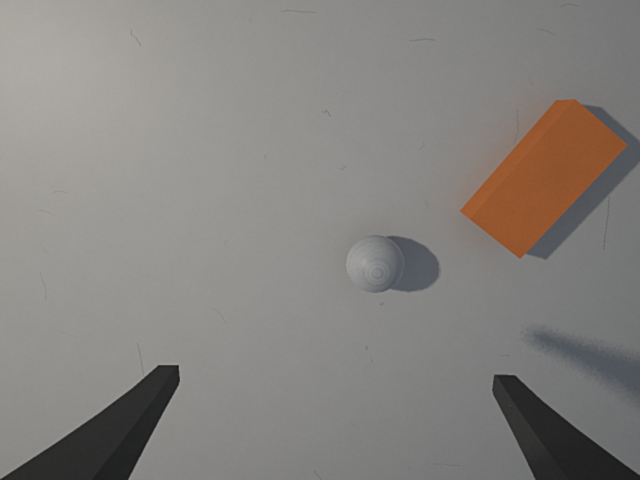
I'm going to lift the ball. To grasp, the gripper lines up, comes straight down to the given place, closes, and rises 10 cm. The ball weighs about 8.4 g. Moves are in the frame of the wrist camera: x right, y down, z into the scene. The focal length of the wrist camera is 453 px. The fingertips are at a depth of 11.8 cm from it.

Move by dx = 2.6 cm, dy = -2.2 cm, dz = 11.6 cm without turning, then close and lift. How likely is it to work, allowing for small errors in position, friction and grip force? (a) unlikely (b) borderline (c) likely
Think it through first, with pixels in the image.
Open fingertips: [298, 265] and [456, 268]
Their height above the table: 1.7 cm
Way in: clear.
The fingers overlap it by 1.3 cm from their tips.
Width at the pads: 2.9 cm
Once gripped, the pads press on it about 10° from head-on.
Weight: about 8.4 g
Center of mass: [375, 263], 0.1 cm horizontally from the middle of where it's gripped
The pads can hold that.
Answer: c

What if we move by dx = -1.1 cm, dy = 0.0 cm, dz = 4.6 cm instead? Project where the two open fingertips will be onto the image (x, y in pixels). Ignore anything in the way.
[188, 336] and [413, 342]

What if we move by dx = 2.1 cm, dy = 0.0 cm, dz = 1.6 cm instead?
[266, 357] and [544, 365]

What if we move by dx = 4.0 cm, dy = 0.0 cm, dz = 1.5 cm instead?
[330, 358] and [611, 366]

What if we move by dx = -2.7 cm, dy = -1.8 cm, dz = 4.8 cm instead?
[146, 287] and [368, 292]

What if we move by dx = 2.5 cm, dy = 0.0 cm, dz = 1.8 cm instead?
[278, 355] and [552, 362]

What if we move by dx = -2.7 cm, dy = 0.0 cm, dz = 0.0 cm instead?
[77, 373] and [388, 382]

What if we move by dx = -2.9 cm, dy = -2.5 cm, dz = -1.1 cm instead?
[45, 281] and [386, 289]

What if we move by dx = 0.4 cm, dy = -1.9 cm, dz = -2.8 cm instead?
[154, 319] and [565, 330]
